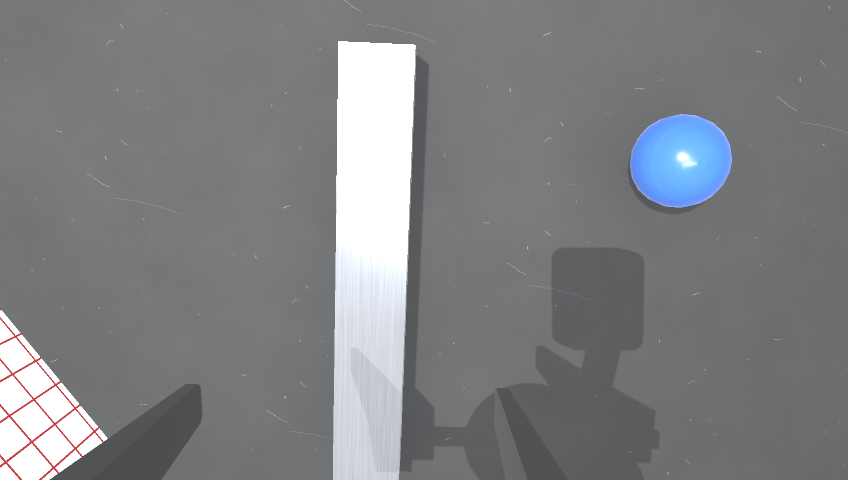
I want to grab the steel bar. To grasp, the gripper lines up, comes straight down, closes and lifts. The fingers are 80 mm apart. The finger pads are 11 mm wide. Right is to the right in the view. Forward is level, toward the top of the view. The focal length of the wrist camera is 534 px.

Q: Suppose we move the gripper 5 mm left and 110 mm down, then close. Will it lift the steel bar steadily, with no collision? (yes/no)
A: no

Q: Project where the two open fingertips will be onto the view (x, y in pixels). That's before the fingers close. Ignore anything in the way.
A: [286, 289] and [454, 291]

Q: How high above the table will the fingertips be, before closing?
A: 32 mm

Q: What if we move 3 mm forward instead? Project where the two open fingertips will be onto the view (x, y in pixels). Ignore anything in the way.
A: [200, 390] and [494, 394]
